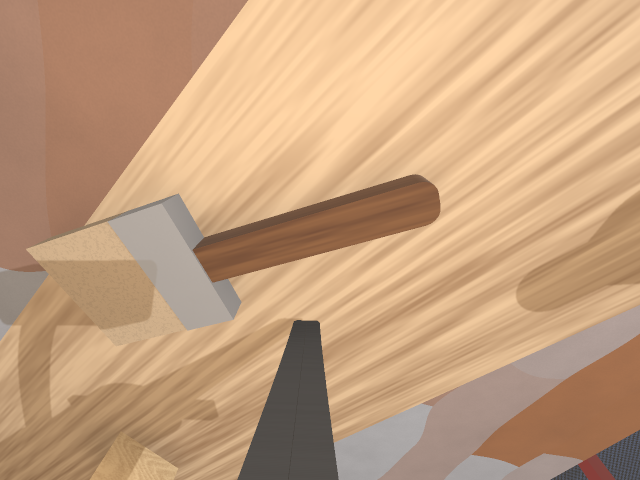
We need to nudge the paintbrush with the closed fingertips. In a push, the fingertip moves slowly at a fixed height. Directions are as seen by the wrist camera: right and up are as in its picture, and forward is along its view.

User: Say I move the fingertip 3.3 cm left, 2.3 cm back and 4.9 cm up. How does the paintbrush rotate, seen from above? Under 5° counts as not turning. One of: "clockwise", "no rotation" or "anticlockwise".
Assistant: anticlockwise
